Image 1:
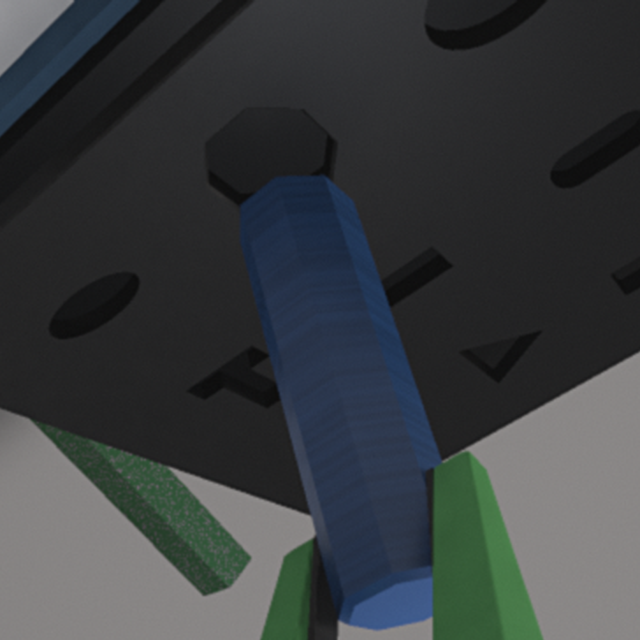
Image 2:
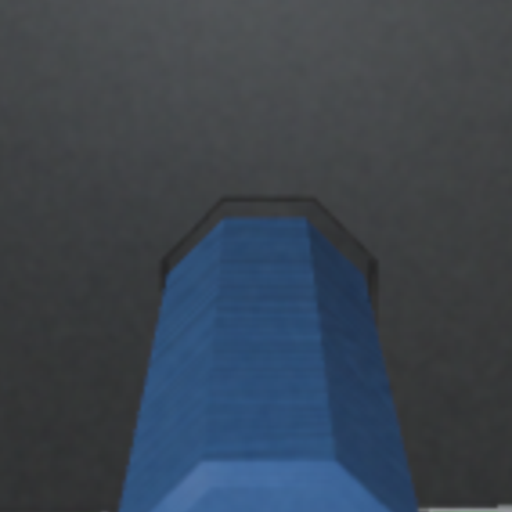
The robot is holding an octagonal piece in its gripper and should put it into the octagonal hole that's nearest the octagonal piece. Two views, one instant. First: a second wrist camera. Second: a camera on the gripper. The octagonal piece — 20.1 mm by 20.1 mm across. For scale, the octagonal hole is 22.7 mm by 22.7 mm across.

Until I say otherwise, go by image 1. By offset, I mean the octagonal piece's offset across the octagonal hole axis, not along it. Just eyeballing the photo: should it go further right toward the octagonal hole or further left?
It should go further left.
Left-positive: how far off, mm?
-1.7 mm
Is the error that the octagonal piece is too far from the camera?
Yes
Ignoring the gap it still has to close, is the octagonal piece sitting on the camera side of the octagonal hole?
No
